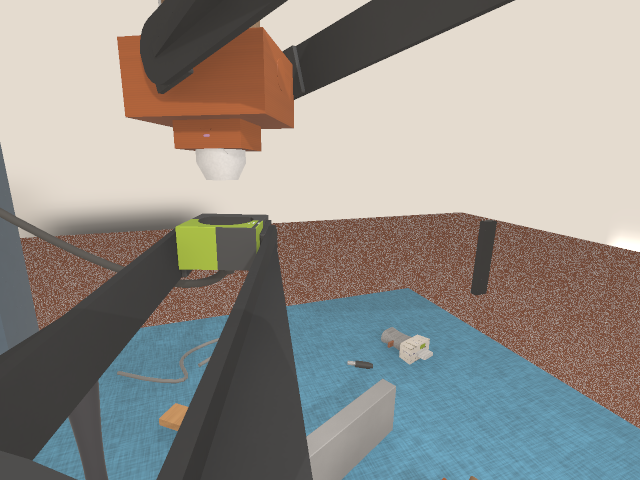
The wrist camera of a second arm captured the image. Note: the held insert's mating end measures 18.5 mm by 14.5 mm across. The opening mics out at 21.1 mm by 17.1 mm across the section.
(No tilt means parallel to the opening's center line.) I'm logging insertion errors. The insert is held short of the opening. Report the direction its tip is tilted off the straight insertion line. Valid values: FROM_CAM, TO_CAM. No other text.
TO_CAM
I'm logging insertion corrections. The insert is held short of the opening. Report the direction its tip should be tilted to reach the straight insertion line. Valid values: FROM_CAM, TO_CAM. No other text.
FROM_CAM
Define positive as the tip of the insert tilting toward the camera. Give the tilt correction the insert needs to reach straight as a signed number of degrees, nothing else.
-2.8
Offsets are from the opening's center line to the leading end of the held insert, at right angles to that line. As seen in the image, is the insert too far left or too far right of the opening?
Too far left
